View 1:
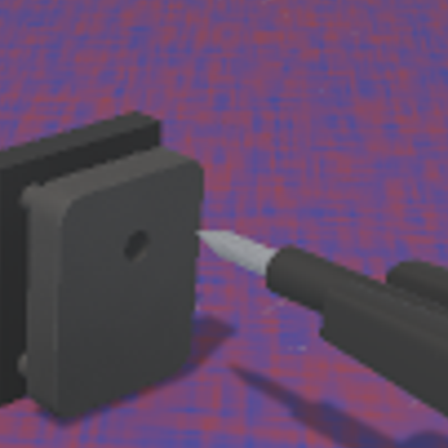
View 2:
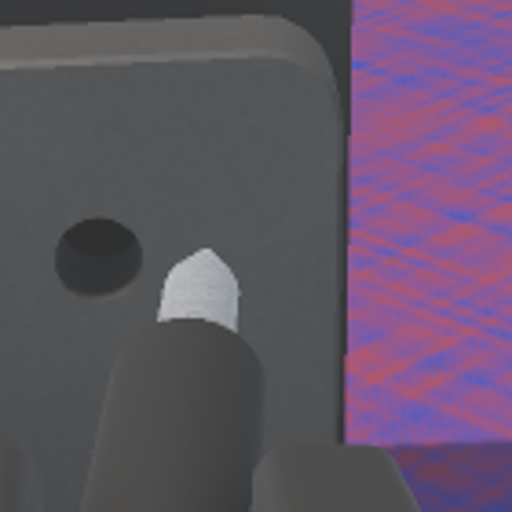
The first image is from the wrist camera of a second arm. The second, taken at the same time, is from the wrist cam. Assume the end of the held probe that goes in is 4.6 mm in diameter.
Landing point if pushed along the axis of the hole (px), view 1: (167, 219)
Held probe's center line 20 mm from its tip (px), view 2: (189, 378)
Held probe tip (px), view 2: (206, 253)
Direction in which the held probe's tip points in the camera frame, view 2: [0.08, -0.51, 0.85]

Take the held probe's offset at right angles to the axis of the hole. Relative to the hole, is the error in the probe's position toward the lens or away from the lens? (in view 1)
Away from the lens

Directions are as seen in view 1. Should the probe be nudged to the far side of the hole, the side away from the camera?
No
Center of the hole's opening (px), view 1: (137, 246)
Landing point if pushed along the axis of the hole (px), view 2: (202, 207)
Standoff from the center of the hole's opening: 8 mm
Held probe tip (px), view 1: (198, 232)
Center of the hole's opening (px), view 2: (99, 260)
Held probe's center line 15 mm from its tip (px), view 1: (256, 257)

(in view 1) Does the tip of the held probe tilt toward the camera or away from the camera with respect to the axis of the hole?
Away

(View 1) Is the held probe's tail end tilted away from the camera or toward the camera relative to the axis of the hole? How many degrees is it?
6 degrees toward

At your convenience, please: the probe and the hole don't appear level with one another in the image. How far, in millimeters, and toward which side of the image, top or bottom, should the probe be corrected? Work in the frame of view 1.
Toward the bottom, 7 mm

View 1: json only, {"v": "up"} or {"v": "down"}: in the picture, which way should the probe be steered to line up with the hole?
{"v": "down"}

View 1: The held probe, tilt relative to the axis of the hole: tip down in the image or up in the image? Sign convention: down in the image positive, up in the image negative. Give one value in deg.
0
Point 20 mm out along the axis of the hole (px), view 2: (94, 393)

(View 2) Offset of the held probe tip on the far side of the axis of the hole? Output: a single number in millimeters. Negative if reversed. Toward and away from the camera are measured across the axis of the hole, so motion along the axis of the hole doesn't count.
-4

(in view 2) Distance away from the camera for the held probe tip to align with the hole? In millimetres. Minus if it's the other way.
4
